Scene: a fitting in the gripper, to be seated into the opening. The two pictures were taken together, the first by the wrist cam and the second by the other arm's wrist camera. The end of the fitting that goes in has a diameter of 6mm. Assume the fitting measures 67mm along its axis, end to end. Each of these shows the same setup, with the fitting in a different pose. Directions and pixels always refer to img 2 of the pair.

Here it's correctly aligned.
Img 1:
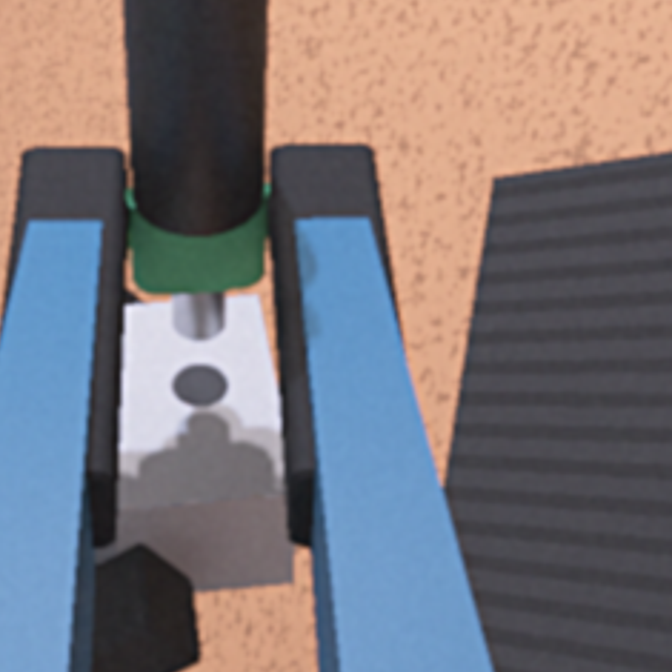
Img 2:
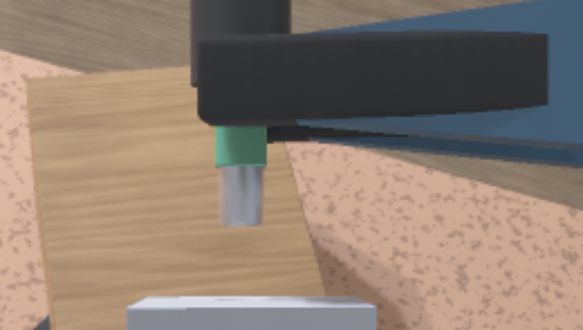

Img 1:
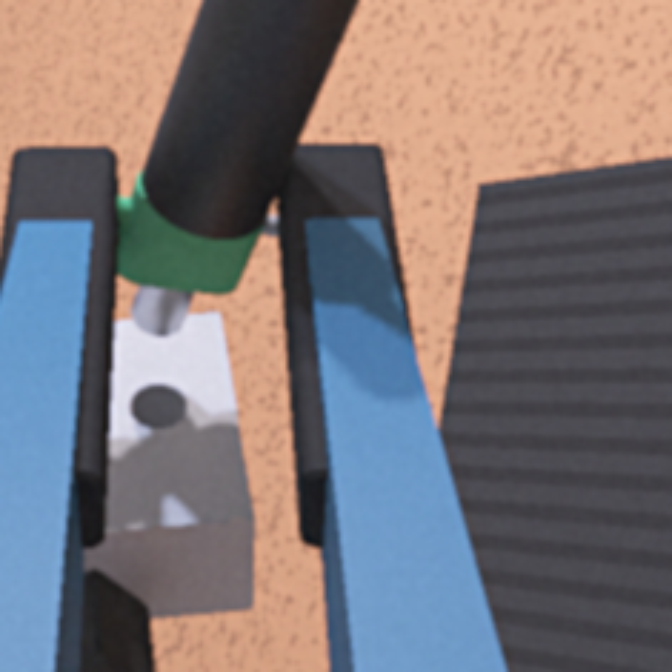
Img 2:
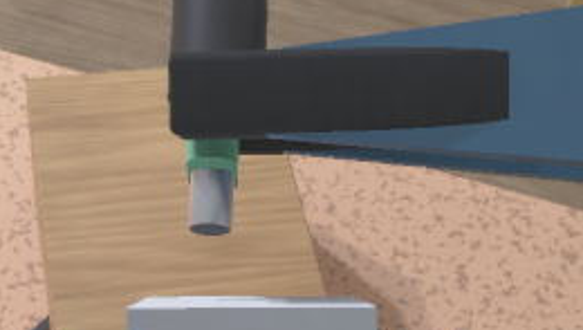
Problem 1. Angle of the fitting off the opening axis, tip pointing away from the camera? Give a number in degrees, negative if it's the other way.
-16
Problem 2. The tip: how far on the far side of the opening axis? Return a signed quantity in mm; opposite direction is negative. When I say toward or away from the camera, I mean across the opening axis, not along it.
0.5
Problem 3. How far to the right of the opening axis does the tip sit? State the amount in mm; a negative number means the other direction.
-4.3

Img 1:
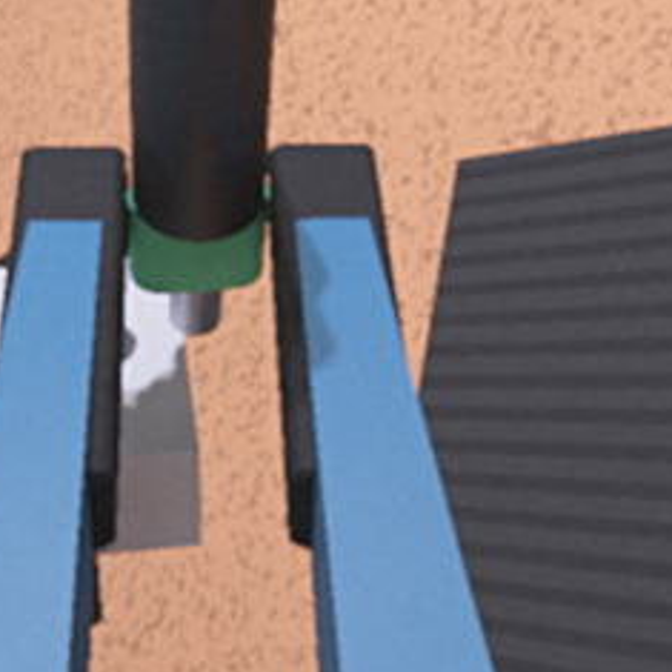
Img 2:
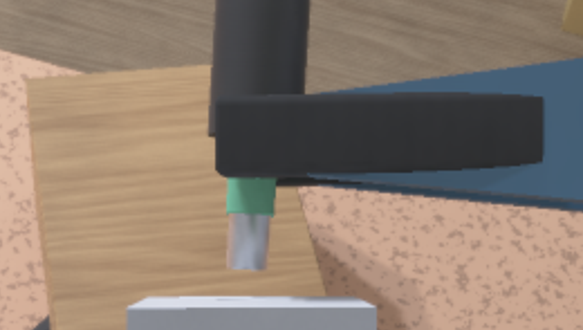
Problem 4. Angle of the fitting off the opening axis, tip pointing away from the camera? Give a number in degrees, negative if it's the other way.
-1
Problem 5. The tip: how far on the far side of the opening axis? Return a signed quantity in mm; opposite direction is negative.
9.7
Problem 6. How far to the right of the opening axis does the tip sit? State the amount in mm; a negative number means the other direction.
0.8

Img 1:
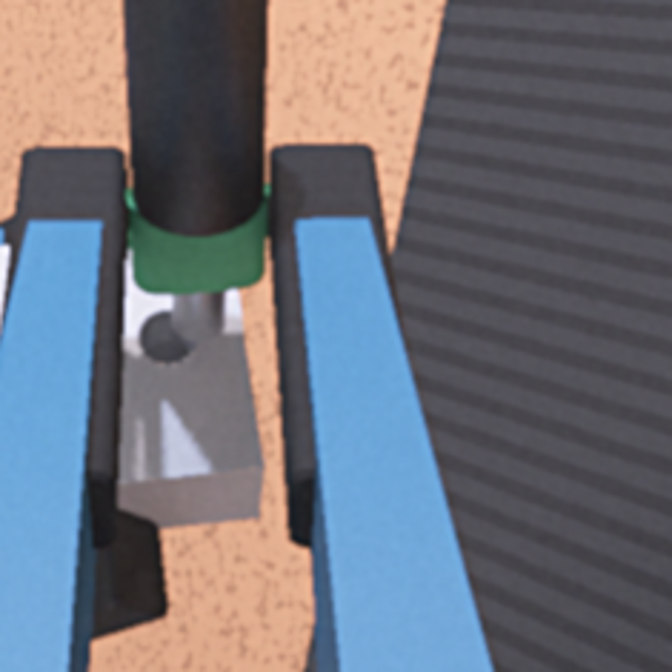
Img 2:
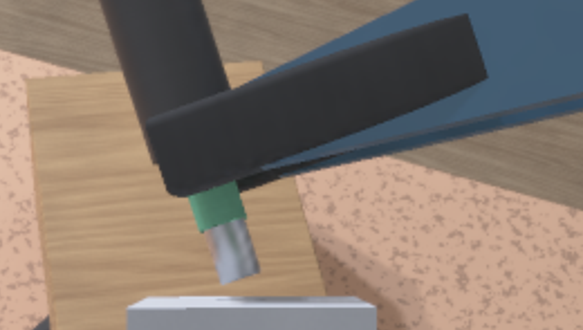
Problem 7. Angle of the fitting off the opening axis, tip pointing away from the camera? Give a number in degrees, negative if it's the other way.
-2
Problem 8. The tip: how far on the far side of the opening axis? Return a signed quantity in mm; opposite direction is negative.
3.5
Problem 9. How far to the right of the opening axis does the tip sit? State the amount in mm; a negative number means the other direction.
0.0
